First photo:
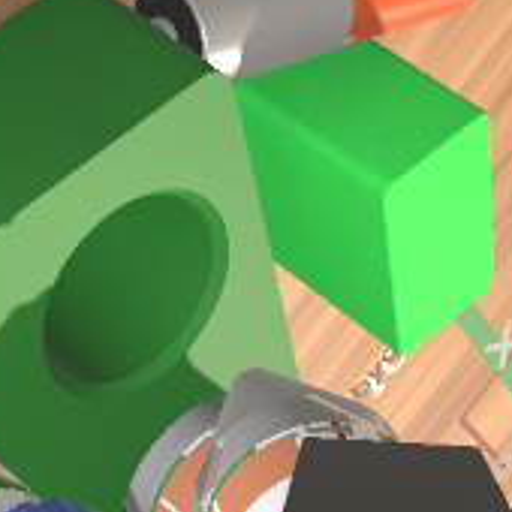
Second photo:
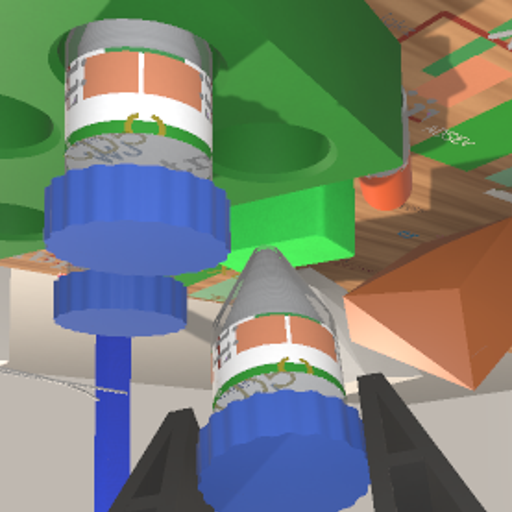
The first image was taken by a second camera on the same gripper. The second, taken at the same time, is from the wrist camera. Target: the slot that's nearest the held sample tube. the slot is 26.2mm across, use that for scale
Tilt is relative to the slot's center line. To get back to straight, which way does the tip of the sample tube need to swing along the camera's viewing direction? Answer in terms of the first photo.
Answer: Toward the camera

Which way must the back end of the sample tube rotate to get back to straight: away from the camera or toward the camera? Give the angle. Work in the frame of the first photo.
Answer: Away from the camera, 26.6°

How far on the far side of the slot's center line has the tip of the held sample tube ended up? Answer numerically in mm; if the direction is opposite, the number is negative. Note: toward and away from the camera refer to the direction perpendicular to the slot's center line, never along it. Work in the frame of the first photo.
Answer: 0.3

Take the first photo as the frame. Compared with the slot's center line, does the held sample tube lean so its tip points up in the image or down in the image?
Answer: Up

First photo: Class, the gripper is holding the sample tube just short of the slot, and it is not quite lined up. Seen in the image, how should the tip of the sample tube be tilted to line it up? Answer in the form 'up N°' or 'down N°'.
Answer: down 14.2°
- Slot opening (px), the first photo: (139, 298)
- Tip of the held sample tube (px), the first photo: (254, 389)
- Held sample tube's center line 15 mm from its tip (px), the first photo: (286, 459)
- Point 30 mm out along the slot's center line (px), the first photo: (306, 432)
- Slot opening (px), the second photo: (266, 155)
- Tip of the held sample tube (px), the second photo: (266, 255)
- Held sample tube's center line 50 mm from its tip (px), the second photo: (284, 462)
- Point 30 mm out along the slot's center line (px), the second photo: (267, 300)
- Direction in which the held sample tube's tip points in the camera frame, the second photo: [-0.08, -0.83, 0.56]
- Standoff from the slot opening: 20.8 mm
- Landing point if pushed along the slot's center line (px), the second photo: (265, 155)
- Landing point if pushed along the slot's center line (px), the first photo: (140, 298)
